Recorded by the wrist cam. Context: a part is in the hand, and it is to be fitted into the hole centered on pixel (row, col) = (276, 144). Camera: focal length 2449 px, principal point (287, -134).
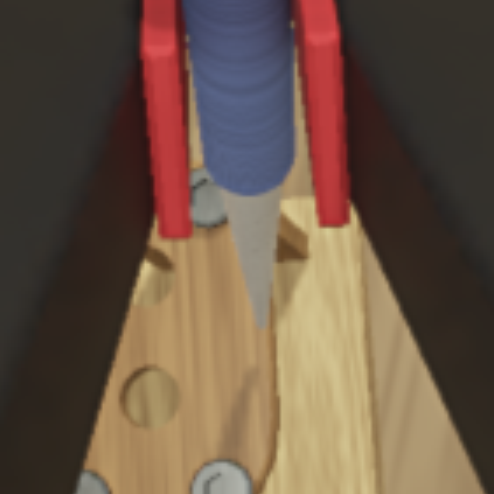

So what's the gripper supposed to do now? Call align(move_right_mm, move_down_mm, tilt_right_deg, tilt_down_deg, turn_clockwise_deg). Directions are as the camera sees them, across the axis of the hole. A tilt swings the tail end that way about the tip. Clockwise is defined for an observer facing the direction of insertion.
align(-13.1, -5.6, -9, 8, 0)
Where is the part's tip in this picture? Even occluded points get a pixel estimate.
(261, 323)
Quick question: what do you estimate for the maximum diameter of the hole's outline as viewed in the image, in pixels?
62
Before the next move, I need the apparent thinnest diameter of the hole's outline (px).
59
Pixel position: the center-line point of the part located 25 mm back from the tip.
(256, 255)
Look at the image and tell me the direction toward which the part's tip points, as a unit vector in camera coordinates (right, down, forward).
[0.01, 0.41, 0.91]
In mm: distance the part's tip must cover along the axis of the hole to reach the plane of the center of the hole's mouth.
Unclear when looking along the axis: roughly 0 to 26 mm. A look from the side would settle it.
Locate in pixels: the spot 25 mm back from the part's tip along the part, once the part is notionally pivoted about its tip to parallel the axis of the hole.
(212, 294)
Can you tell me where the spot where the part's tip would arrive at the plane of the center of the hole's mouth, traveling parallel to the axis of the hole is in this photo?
(272, 329)
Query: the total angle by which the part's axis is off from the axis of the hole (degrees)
12
